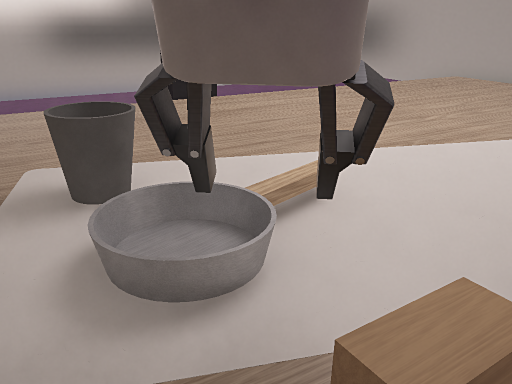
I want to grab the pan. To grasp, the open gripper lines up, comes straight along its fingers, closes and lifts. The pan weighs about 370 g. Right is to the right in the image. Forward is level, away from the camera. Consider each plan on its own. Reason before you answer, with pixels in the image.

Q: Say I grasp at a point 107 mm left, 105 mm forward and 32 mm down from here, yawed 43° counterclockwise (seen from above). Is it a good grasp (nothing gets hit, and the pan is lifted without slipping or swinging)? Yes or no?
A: Open fingertips: [95, 181] and [165, 168]
Their height above the table: 40 mm
Way in: clear.
Between the pads: nothing. They close 9 mm to the side of it.
Answer: No

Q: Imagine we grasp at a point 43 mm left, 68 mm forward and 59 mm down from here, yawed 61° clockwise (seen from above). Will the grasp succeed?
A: Open fingertips: [195, 209] and [218, 241]
Their height above the table: 13 mm
Way in: a finger hits the pan at [187, 183].
Answer: No

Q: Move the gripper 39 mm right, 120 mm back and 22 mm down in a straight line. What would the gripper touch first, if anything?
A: Path of the gripper's tip: [264, 184] to [382, 367]
Height above the table: 72 mm to 51 mm
Nothing is in the way.
Answer: Nothing
